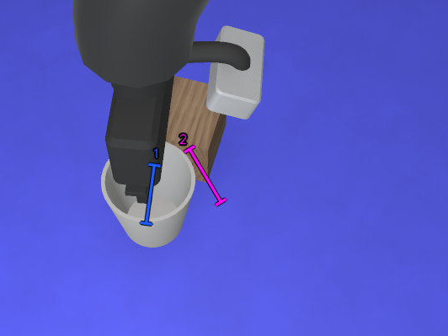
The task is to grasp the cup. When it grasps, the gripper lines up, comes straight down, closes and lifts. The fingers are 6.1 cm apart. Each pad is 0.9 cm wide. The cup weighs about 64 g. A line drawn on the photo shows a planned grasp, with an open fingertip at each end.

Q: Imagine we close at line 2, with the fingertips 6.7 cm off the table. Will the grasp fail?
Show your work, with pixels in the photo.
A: Open fingertips: (189, 149) and (220, 202)
Way in: clear.
Between the pads: nothing. They close 0.5 cm to the side of it.
Answer: Yes
